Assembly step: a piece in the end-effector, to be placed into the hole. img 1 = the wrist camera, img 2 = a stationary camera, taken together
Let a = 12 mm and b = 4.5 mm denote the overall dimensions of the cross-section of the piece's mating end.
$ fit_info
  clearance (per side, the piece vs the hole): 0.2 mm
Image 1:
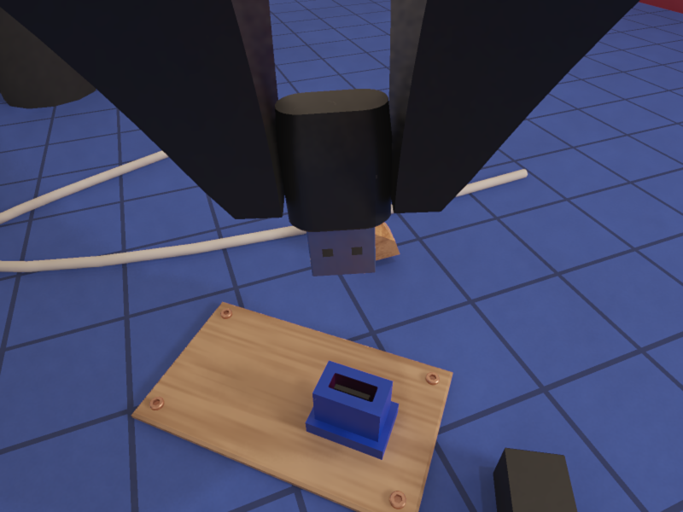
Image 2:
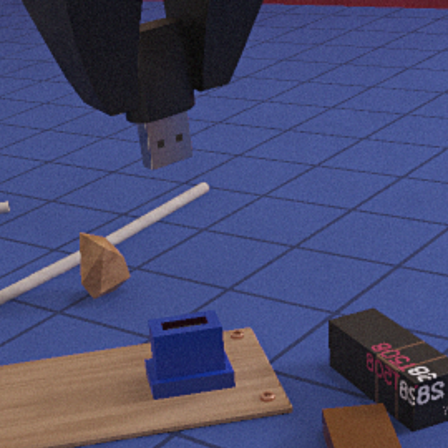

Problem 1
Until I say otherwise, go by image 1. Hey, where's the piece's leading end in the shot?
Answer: (343, 267)
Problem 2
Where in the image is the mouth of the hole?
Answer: (353, 387)
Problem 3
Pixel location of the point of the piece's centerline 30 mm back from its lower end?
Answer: (332, 116)
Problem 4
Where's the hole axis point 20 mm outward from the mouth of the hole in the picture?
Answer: (353, 339)
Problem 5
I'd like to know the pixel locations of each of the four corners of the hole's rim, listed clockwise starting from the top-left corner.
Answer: (334, 372), (378, 386), (372, 402), (327, 387)
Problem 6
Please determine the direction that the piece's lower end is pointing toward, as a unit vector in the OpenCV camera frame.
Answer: [0.06, 0.77, 0.63]
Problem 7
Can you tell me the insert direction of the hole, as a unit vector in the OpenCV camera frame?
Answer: [0.01, 0.75, 0.66]
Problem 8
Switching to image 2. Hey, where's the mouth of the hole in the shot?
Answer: (184, 323)
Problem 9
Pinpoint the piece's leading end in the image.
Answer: (168, 162)
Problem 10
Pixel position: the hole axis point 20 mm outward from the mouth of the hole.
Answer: (178, 254)
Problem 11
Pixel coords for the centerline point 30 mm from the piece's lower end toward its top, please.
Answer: (149, 36)
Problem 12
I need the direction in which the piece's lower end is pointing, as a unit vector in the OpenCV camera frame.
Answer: [0.16, 0.86, 0.49]
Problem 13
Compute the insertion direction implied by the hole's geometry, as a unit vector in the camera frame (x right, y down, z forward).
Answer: [0.11, 0.86, 0.49]
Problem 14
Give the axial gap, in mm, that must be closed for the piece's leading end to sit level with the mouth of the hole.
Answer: 46 mm
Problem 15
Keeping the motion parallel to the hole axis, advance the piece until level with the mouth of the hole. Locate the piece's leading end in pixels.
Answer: (184, 329)
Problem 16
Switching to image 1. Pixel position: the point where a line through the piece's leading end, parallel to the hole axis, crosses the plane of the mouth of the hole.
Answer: (345, 398)
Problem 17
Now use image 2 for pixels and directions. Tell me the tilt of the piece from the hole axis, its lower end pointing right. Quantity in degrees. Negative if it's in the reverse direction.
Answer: 3
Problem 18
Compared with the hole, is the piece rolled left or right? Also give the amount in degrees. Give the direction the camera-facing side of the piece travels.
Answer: Right, 23 degrees
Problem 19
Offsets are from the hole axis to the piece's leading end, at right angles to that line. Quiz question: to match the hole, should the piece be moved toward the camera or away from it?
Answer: Away from it
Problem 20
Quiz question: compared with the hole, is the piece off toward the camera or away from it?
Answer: Toward it
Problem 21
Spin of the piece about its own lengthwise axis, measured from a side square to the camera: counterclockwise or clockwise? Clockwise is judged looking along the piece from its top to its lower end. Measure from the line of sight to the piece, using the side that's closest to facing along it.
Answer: Counterclockwise
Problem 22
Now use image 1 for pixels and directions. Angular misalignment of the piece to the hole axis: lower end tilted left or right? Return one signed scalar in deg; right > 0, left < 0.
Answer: 3
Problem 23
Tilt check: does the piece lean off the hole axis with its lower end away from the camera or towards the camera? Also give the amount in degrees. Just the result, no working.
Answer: Towards, 2 degrees
